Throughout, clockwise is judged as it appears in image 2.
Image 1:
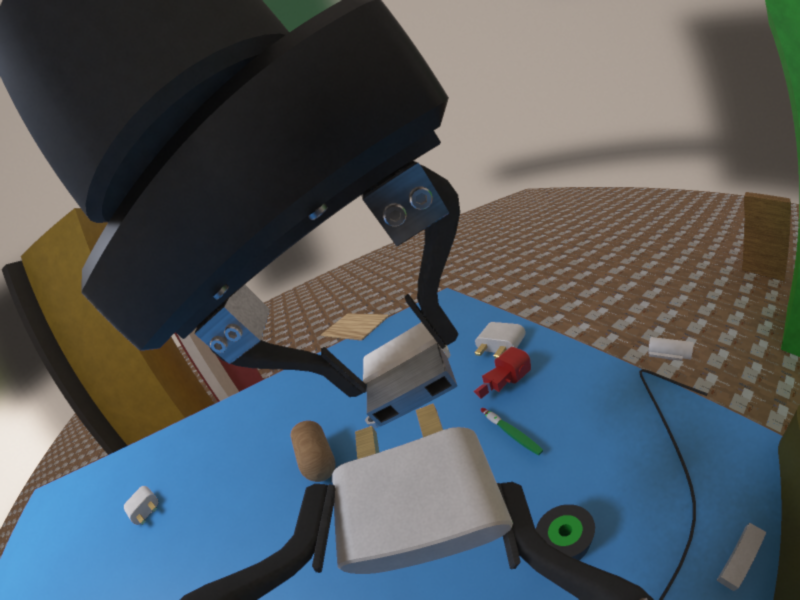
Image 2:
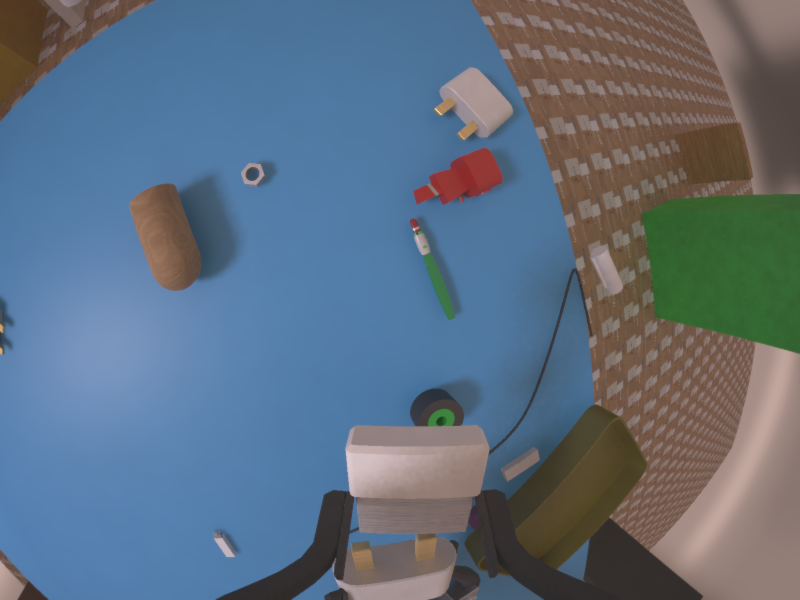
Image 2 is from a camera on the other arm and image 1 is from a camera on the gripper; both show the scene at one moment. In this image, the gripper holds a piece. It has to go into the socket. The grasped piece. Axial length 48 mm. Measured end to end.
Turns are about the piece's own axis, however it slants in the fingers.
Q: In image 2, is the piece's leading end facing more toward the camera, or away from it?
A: toward
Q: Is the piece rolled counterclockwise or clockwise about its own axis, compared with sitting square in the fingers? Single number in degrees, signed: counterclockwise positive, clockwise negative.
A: -21
